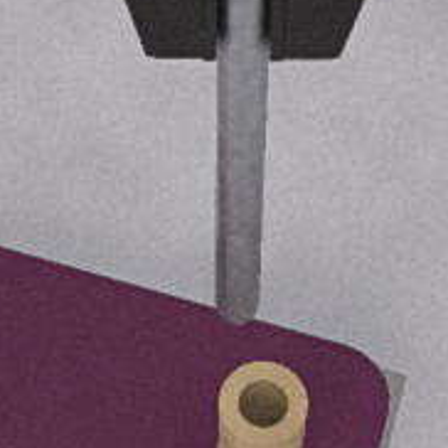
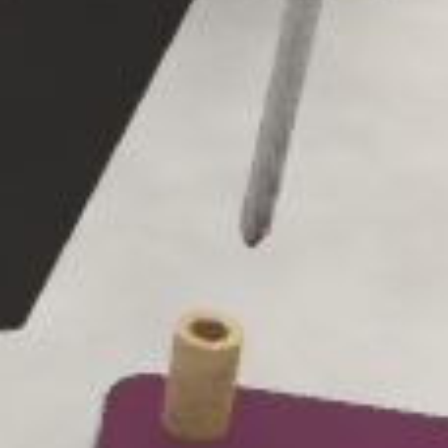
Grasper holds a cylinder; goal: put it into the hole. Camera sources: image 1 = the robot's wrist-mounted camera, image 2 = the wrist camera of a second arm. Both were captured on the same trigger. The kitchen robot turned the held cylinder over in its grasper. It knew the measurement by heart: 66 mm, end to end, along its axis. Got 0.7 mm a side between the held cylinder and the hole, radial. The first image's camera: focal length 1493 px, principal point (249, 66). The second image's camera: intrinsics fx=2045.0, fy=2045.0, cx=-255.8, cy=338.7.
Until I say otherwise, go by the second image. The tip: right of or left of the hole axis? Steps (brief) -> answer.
Tip at (251, 243), hole at (209, 329)
Gap along the axis ≈ 17.9 mm
Pushed straight in, it lands at (235, 338)
Its miss has a component of 26.7 px right
Scale that way ≈ 6.32 px/mm
Offset = 26.7 / 6.32 = 4.2 mm
Answer: right
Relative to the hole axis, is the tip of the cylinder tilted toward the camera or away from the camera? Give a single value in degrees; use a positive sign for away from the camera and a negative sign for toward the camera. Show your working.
If it were straight, the cylinder would be seen about 60° from end-on
It's seen about 54° from end-on
Its rear end leans 60 - 54 = 6° toward the camera, so its tip points away from the camera
Answer: 6
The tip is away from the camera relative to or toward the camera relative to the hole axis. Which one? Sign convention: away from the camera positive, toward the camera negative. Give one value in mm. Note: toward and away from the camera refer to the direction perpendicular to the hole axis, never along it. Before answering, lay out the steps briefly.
The second image: tip at (251, 243), hole at (209, 329)
The first image: tip at (237, 318), hole at (263, 402)
Let g be the gap along the axis, d the offset away from the second image's camera, and s the offset to the right in the second image
s ≈ 4.2 mm
In the second image it looks 14.3 mm out along the axis: 0.84 g + 0.54 d = 14.3
In the first image it looks 9.2 mm out along the axis: 0.4 g - 0.89 d + 0.21 s = 9.2
Solving: g = 17.9 mm, d = -1.3 mm
Answer: -1.3
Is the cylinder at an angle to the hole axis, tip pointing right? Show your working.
Tip at (251, 243)
30 mm back along its center line: (286, 82)
If it were straight, that would be at (279, 71)
The difference has a component of 8.3 px right
At about 6.95 px/mm, that's 8.3 / 6.95 = 1.2 mm
Its rear end leans asin(1.2 / 30) = 2° that way, so its tip points left
Answer: no
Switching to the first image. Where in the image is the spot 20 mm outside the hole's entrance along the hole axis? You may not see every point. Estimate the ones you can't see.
(268, 330)
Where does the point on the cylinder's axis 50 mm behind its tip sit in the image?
(243, 18)
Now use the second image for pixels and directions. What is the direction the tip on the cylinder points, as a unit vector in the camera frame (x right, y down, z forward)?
[-0.01, 0.76, 0.65]
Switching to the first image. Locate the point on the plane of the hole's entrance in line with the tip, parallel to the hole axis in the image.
(234, 383)
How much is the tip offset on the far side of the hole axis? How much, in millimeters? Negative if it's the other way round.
2.3
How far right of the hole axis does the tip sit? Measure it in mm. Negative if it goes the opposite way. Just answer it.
-3.8
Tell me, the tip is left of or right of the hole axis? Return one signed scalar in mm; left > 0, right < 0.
3.8
